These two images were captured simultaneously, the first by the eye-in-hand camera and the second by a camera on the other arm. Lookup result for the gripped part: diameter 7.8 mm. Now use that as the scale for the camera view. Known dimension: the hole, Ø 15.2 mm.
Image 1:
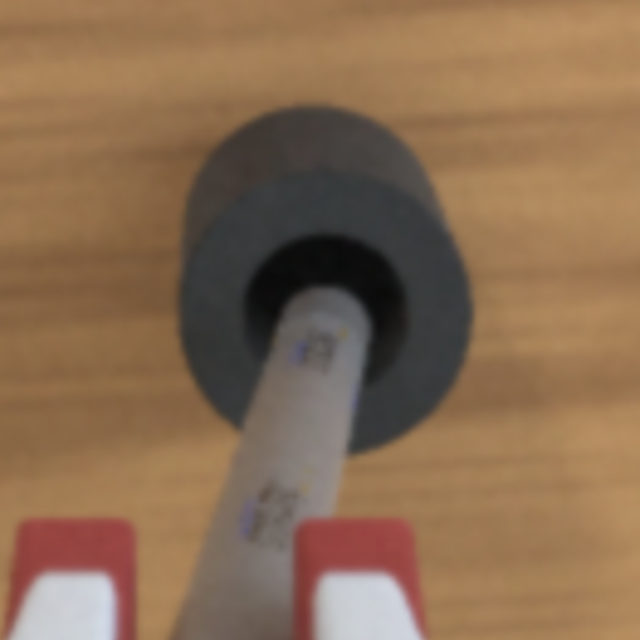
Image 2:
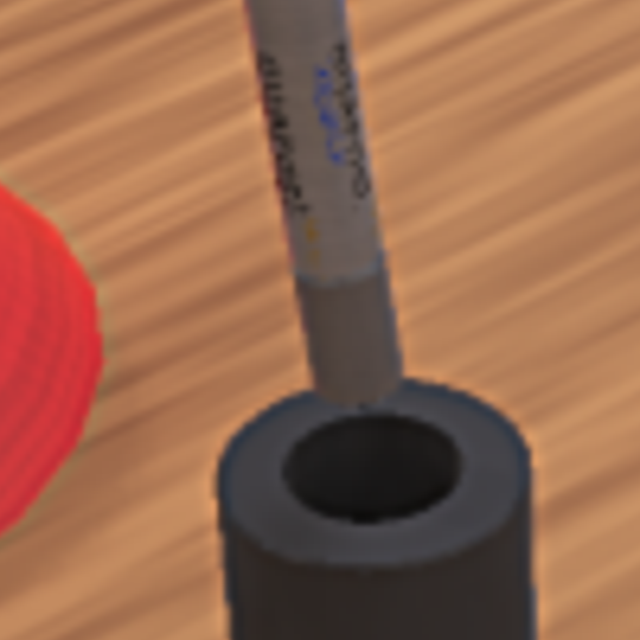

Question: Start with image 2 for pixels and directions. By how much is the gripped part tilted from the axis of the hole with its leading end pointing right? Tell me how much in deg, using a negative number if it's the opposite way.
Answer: +5
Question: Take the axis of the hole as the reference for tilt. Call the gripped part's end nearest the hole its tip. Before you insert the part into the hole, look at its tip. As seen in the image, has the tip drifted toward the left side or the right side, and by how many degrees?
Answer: The right side, 5 degrees
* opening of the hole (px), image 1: [325, 316]
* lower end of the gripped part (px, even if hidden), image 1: [324, 329]
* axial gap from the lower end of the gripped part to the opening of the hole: 8.4 mm
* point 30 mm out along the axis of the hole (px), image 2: [355, 167]
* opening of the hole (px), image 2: [372, 467]
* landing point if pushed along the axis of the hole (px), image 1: [321, 308]
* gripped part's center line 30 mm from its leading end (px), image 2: [308, 84]
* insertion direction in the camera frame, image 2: [0.11, 0.77, 0.62]
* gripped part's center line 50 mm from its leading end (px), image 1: [287, 464]
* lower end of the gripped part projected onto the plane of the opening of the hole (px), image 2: [364, 465]
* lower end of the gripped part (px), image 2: [359, 385]
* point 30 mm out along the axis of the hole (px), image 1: [338, 395]
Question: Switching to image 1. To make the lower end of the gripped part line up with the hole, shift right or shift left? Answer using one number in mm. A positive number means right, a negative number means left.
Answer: +0.4
